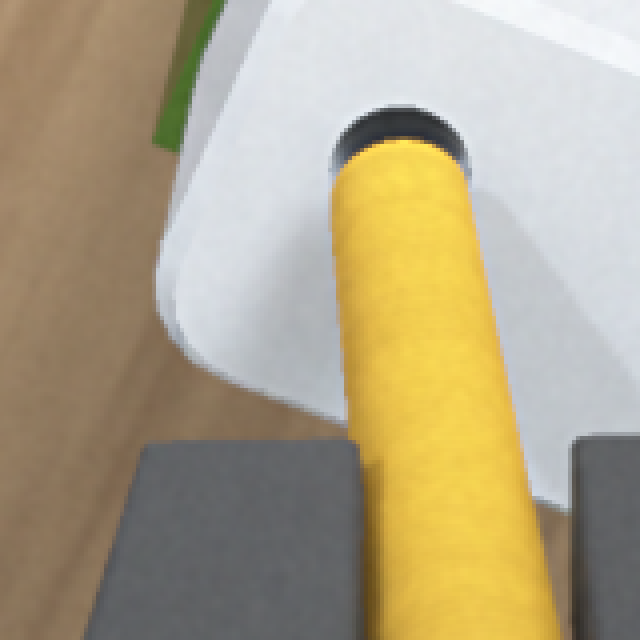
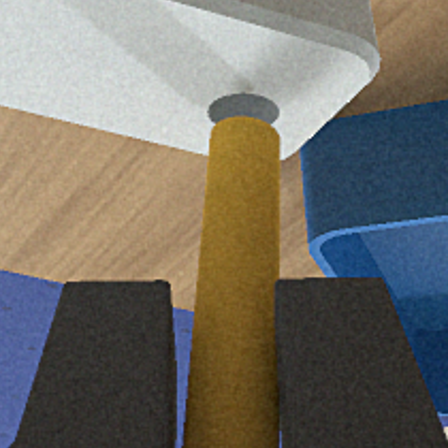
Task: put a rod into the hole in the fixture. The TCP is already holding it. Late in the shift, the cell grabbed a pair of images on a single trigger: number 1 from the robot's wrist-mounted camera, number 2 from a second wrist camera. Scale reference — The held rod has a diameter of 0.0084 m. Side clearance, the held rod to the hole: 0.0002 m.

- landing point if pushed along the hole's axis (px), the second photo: x=244, y=113
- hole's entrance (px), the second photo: x=243, y=112
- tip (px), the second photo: x=245, y=138

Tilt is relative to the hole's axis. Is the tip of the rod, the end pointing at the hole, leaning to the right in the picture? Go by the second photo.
Yes

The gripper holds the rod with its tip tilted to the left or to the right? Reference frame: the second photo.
The tip is tilted to the right.

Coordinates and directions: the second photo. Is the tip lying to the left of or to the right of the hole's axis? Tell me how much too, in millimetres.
right, 0.1 mm

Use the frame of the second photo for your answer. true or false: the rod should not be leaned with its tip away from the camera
true
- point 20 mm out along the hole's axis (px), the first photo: x=408, y=397
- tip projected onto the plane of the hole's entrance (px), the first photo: x=398, y=171
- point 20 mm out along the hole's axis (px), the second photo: x=249, y=294
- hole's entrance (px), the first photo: x=400, y=172
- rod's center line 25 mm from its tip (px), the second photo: x=233, y=377

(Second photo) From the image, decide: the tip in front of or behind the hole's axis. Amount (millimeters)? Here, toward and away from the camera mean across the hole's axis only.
behind, 0.1 mm

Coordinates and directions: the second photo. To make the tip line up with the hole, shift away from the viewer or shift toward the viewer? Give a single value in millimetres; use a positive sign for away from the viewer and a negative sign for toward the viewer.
-0.1
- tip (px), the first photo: x=399, y=201
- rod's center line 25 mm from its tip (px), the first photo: x=454, y=582
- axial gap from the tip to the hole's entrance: 3.3 mm

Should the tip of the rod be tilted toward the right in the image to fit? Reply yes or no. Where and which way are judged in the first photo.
yes
